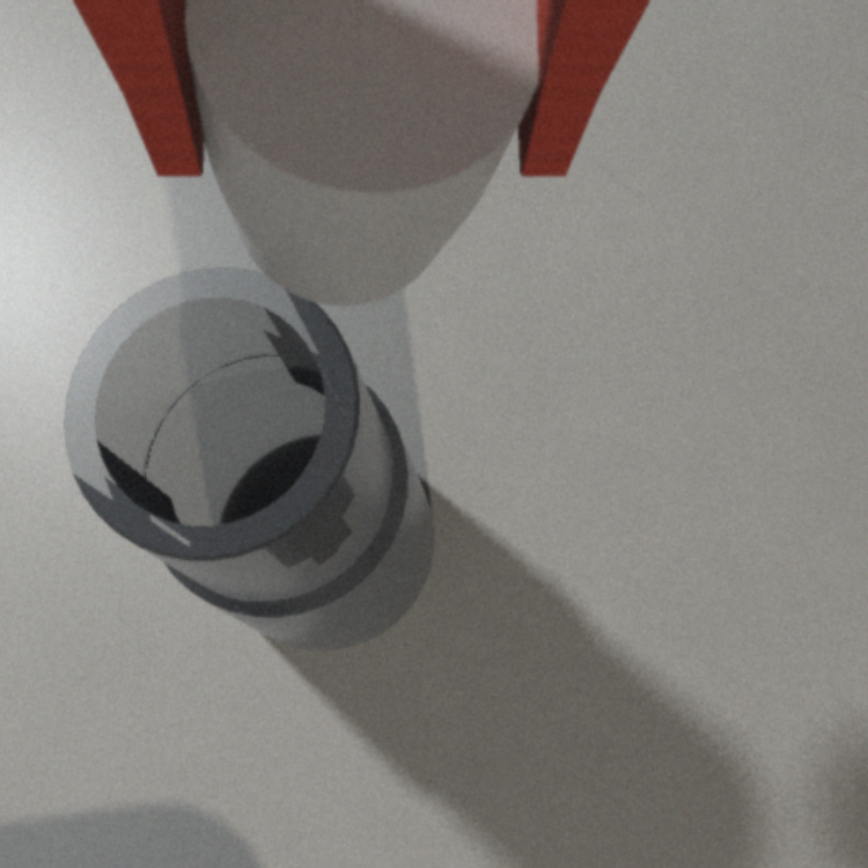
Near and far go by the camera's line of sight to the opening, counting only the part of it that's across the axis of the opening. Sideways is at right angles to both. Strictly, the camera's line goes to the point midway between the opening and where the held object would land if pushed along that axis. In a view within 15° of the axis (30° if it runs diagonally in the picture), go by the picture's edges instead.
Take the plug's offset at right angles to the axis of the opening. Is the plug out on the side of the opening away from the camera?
Yes

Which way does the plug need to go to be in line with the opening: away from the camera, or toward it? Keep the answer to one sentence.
It needs to go toward the camera.

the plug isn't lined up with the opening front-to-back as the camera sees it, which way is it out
back, away from the camera

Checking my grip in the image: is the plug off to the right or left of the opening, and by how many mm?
Right, 20 mm

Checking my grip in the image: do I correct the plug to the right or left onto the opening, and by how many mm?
Left, 20 mm

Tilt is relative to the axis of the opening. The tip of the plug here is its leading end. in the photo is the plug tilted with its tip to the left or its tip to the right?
left

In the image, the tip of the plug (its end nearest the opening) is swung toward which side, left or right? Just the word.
left

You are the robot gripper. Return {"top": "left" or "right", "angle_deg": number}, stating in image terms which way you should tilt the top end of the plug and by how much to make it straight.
{"top": "left", "angle_deg": 12}
